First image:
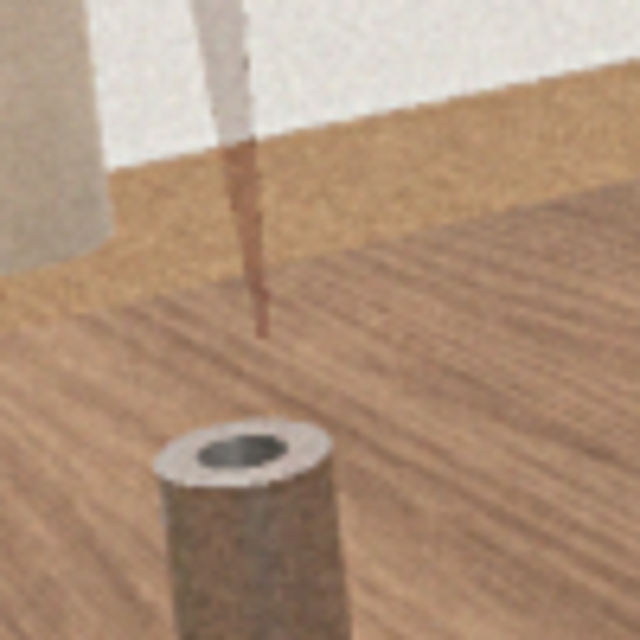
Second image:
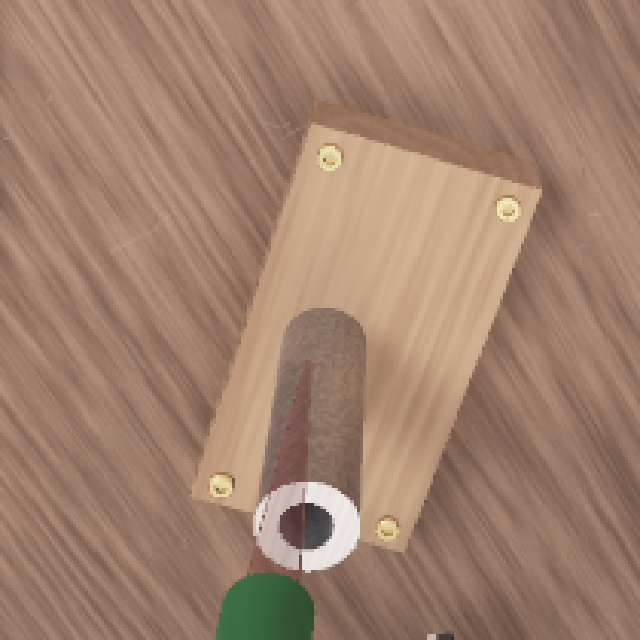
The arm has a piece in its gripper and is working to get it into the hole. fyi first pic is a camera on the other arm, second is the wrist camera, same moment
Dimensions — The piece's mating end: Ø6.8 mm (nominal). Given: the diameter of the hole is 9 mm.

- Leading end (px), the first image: (264, 338)
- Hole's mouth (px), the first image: (242, 452)
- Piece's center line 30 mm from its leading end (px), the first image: (227, 74)
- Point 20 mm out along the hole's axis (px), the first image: (218, 248)
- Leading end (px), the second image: (308, 363)
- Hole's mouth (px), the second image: (306, 526)
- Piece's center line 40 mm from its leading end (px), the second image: (274, 572)
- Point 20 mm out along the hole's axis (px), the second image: (296, 634)
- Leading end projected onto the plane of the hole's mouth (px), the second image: (309, 358)
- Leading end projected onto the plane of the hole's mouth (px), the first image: (265, 349)
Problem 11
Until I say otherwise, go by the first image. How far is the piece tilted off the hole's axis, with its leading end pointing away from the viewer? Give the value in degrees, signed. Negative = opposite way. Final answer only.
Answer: -1
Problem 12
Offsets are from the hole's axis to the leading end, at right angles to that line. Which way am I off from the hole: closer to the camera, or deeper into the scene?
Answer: Deeper into the scene.
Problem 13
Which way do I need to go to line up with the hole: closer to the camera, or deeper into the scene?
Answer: Closer to the camera.
